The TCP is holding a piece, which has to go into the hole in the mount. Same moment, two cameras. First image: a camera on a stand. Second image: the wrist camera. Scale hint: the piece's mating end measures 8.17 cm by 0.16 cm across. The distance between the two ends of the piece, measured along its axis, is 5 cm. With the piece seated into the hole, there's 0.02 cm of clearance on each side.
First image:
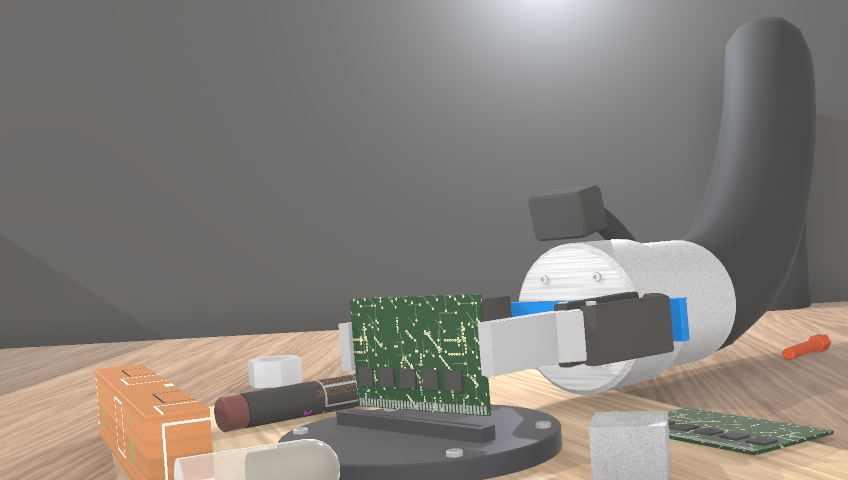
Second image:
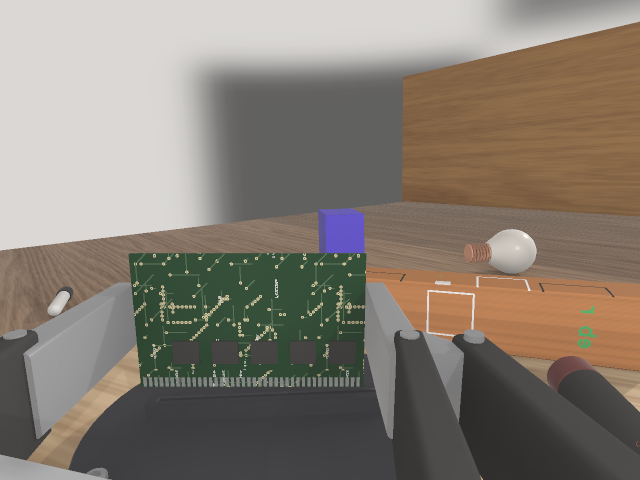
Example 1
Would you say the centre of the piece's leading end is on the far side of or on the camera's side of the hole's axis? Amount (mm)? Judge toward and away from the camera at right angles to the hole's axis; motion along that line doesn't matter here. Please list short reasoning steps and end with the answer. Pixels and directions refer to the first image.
The first image: bottom at (420, 410), hole at (410, 417)
The second image: bottom at (252, 386), hole at (270, 394)
Let g be the gap along the axis, d the offset away from the first image's camera, and s the offset to the right in the first image
s ≈ 4.6 mm
In the first image it looks 2.8 mm out along the axis: 0.98 g + 0.19 d = 2.8
In the second image it looks -6.2 mm across the axis (right is positive): 0.61 d - 0.79 s = -6.2
Solving: g = 3.7 mm, d = -4.2 mm
Final answer: camera's side, 4.2 mm
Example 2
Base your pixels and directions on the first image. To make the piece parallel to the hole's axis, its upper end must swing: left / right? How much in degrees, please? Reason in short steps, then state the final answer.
Bottom at (420, 410)
50 mm back along its center line: (411, 297)
If it were straight, that would be at (413, 297)
The difference has a component of 1.5 px left
At about 2.27 px/mm, that's 1.5 / 2.27 = 0.7 mm
Its upper end leans asin(0.7 / 50) = 1° that way, so its bottom points right
Final answer: right, 1 deg
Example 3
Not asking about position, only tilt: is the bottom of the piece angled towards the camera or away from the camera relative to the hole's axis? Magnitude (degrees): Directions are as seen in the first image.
towards, 2 deg
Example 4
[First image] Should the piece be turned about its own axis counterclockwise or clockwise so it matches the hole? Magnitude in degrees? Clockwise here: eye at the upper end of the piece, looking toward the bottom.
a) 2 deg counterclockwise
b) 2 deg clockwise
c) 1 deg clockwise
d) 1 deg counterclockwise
a
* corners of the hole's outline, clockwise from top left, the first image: (349, 411), (352, 410), (479, 425), (476, 426)
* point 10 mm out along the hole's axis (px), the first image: (409, 395)
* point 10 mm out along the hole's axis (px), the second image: (268, 369)
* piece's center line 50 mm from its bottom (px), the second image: (247, 254)
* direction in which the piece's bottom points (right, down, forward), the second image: [0.00, 0.98, 0.20]
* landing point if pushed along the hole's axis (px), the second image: (253, 395)
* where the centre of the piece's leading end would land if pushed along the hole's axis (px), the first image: (421, 418)
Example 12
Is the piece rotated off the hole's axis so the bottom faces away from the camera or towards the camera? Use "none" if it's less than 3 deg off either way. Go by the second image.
none
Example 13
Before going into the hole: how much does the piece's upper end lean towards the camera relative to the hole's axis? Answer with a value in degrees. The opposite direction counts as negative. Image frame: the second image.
+1
